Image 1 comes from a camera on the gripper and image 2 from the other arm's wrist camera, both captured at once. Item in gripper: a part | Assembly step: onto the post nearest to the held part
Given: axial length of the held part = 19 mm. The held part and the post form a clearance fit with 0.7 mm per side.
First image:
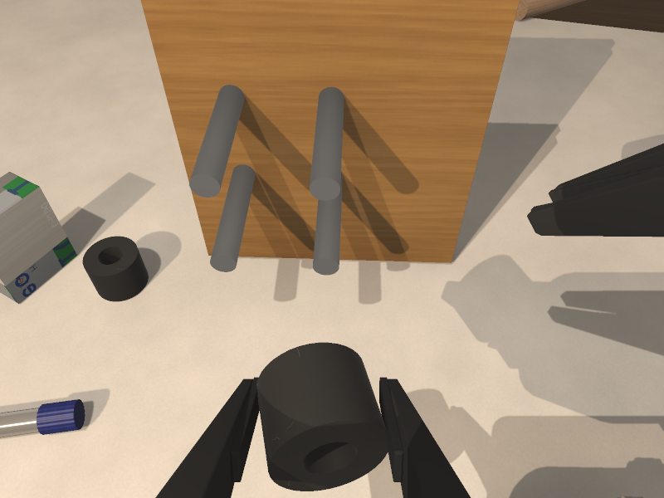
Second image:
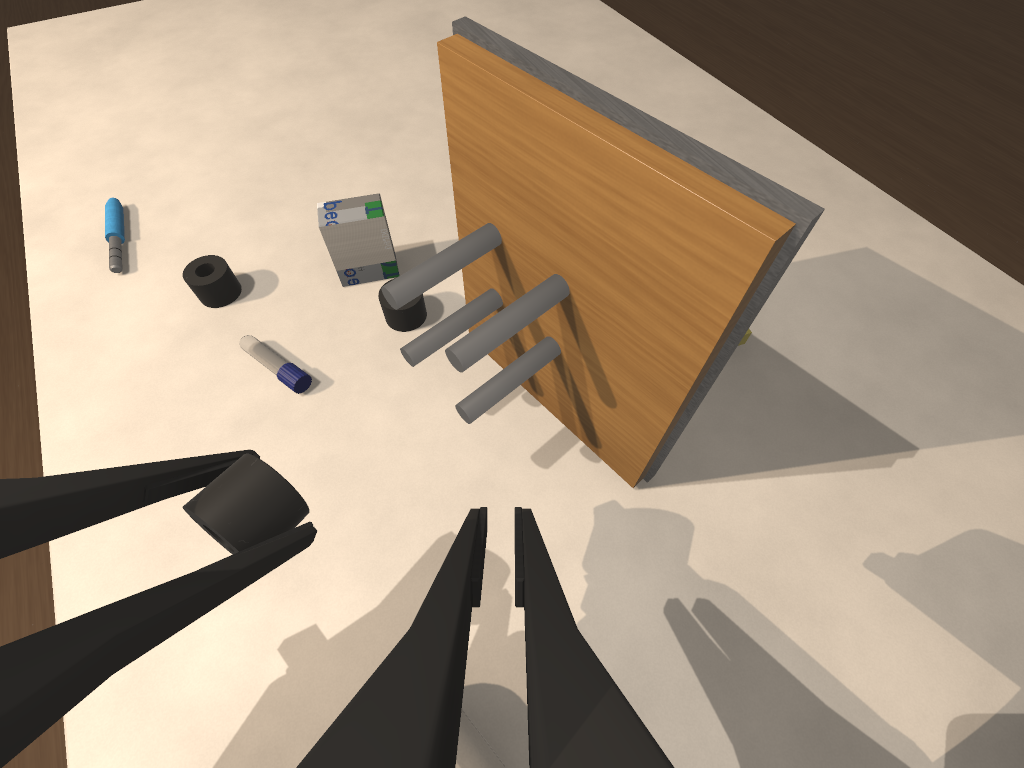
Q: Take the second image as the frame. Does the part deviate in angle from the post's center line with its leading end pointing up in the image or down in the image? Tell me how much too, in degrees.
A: 8.3° up

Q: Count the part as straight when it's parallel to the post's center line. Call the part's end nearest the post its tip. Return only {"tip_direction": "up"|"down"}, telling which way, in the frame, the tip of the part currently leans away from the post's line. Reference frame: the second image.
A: {"tip_direction": "up"}

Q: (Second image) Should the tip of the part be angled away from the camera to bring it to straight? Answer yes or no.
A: no

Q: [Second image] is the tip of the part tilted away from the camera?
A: yes

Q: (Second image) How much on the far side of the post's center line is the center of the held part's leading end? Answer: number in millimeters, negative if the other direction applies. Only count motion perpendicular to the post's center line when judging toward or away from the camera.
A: -0.9

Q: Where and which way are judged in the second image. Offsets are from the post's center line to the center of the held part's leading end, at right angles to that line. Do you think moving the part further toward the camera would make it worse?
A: Yes
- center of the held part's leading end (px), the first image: (311, 378)
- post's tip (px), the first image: (324, 189)
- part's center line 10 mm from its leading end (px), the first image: (320, 417)
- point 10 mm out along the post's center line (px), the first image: (323, 212)
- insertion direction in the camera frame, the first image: [0.04, -0.75, 0.67]
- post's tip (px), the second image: (454, 360)
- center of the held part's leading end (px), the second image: (277, 483)
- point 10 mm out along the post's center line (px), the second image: (429, 377)
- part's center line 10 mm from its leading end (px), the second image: (248, 511)
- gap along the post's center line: 63.8 mm
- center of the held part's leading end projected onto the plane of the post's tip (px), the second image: (453, 359)
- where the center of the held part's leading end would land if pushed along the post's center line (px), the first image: (324, 186)

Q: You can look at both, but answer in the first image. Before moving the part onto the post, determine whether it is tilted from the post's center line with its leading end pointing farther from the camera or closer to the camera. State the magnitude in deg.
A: 10.1° farther
